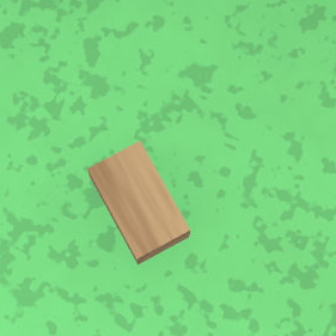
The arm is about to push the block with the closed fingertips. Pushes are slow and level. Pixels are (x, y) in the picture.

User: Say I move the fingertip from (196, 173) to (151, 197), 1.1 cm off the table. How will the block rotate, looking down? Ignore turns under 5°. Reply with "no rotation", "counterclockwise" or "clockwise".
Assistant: no rotation
